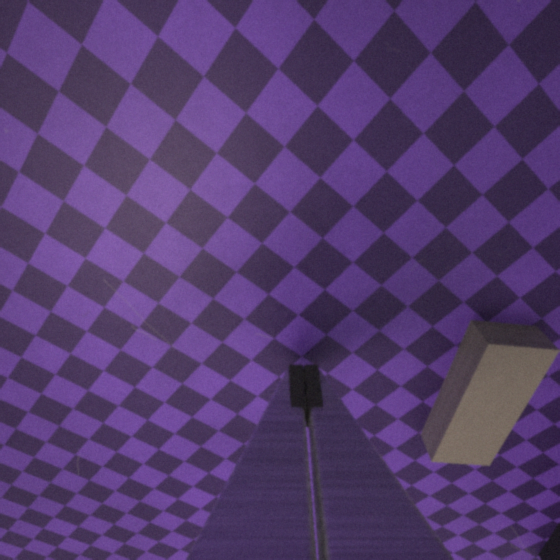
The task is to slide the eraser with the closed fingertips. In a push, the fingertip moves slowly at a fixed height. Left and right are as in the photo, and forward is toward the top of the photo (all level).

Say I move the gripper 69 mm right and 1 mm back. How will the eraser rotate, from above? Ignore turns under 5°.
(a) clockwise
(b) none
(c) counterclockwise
a
